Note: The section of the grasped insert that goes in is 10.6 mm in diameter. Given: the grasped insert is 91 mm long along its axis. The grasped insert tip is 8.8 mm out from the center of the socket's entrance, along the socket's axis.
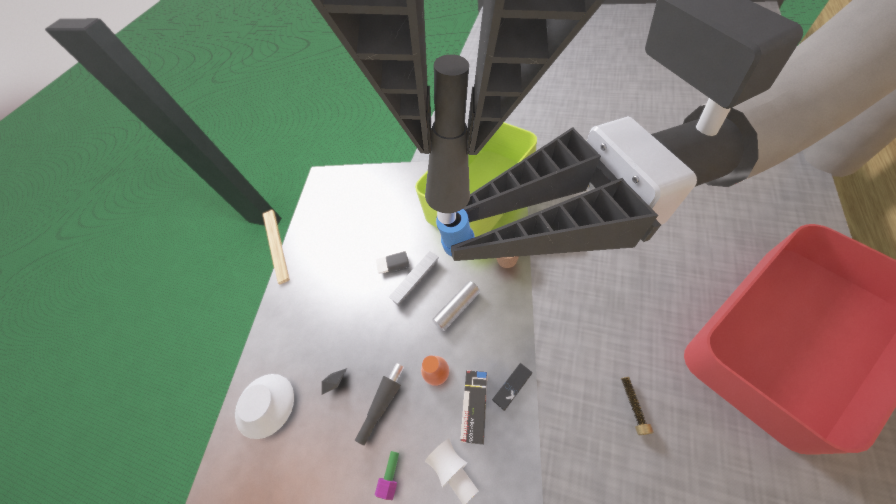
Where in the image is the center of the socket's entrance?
(451, 219)
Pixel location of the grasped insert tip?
(446, 216)
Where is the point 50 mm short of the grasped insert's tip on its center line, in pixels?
(448, 151)
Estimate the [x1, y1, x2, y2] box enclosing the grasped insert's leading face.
[438, 209, 455, 224]
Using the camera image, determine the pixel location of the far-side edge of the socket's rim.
(449, 212)
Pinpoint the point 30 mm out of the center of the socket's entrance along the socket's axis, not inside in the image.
(442, 186)
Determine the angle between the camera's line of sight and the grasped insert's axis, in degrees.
36 deg
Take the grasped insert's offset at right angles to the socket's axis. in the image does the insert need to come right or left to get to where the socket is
right
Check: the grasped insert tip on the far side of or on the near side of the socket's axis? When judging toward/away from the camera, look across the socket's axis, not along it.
near side
